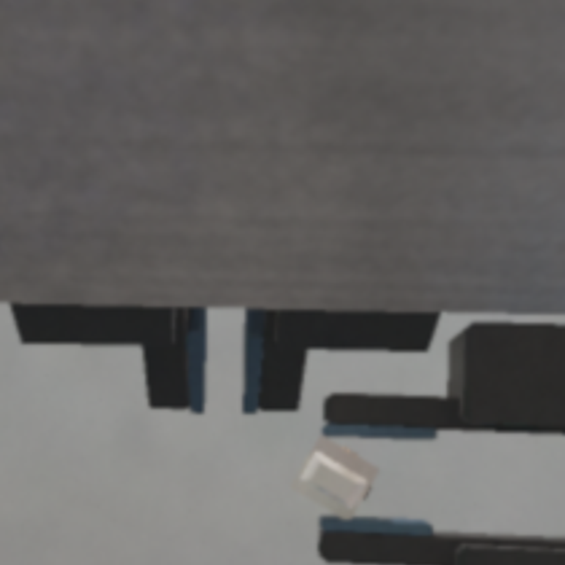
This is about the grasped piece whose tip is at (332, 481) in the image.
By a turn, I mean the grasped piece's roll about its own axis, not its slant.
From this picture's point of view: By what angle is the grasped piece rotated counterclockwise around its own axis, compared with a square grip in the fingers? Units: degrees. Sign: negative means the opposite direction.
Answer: -28
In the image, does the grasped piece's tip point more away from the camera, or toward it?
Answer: Toward
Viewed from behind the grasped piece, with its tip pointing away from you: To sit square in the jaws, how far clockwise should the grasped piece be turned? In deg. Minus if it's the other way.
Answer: 28
